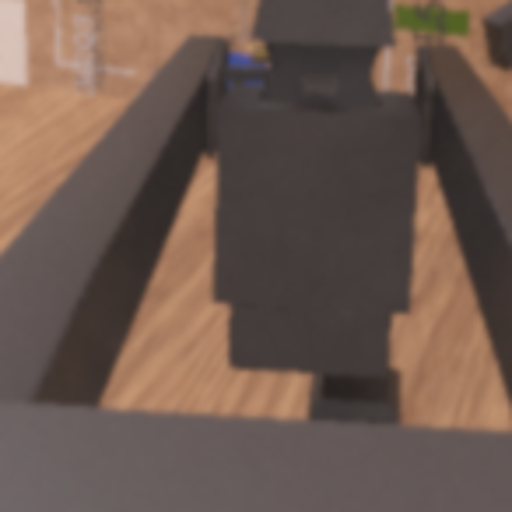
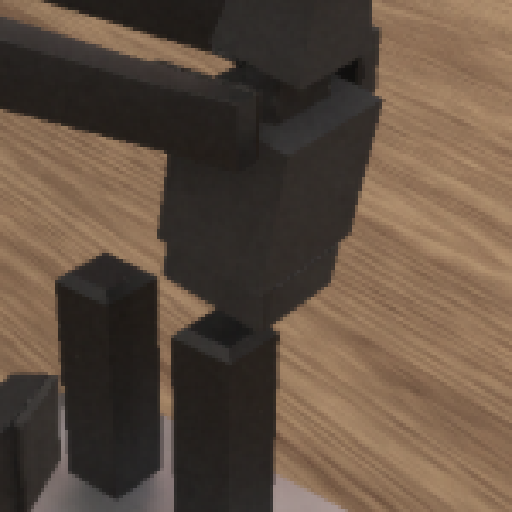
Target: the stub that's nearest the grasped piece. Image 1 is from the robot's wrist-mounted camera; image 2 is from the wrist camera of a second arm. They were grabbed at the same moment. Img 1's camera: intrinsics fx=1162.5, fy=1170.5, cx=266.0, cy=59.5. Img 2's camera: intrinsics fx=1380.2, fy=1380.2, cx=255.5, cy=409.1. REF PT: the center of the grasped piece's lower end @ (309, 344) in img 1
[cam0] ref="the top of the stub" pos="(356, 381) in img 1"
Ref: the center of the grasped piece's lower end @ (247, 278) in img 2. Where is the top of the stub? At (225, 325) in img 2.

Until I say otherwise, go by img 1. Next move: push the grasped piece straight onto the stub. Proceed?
Not yet. Swing the grasped piece's top 10° nearer to the camera, pivoting on its leading end. Roll it 3° clockwise, as seen from its top. Shift the grasped piece 7.9 mm to the right and 0.8 mm further from the camera. Then guide it straight on.

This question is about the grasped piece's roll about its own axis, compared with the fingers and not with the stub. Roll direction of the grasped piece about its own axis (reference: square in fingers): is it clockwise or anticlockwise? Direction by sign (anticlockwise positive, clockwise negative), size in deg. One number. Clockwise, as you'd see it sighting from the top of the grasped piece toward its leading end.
0
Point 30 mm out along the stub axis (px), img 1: (365, 212)
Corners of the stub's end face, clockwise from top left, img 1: (324, 360), (390, 366), (389, 403), (320, 397)
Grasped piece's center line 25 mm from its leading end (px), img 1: (315, 192)
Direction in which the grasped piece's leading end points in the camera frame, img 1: [-0.04, 0.99, 0.13]
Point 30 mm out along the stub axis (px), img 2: (226, 186)
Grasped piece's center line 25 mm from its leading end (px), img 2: (268, 169)
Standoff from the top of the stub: 6.8 mm
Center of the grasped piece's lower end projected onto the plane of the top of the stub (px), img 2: (246, 307)
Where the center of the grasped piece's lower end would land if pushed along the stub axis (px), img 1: (307, 381)

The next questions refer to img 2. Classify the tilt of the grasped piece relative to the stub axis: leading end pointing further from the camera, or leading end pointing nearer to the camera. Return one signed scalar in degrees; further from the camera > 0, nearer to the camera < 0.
6
